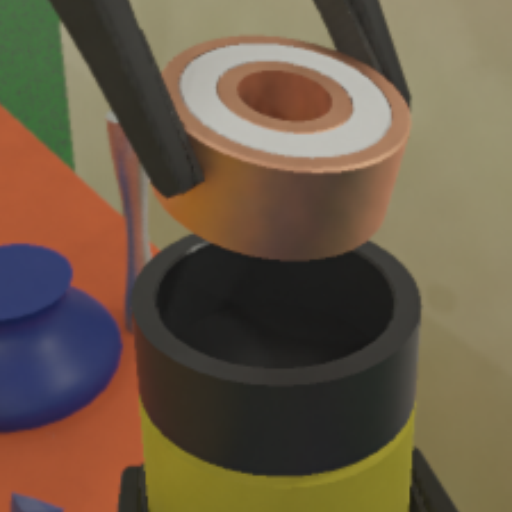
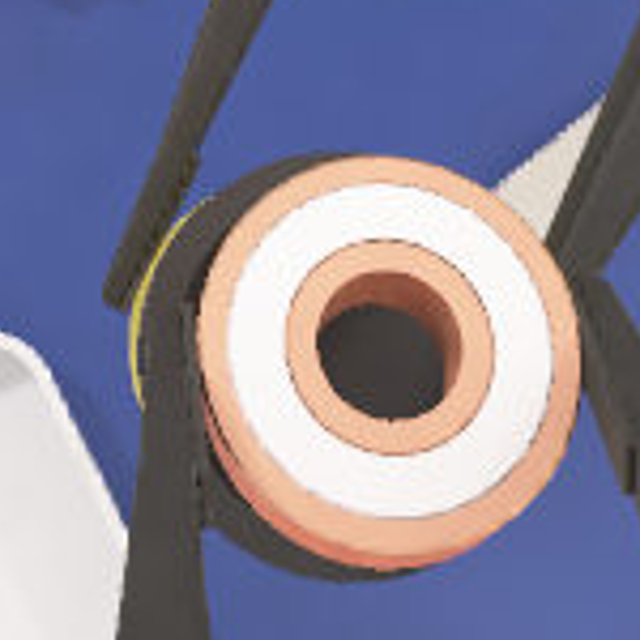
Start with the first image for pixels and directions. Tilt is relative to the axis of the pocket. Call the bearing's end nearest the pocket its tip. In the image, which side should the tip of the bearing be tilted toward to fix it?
Right
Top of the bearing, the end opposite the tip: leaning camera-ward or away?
Camera-ward
